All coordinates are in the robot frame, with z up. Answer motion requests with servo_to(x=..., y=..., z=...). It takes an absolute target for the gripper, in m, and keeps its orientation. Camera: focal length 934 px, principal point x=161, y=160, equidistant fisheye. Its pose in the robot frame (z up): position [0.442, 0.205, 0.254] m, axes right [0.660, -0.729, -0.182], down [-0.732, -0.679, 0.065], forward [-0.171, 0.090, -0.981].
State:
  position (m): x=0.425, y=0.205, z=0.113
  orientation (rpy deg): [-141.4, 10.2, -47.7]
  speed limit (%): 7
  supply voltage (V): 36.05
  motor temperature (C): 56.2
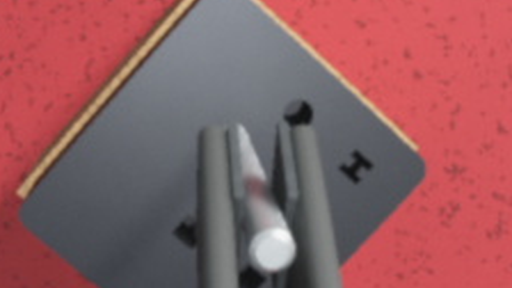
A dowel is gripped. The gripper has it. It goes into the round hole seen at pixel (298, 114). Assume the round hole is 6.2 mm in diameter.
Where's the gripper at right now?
x=0.425, y=0.205, z=0.113

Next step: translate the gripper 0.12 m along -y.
servo_to(x=0.425, y=0.085, z=0.113)
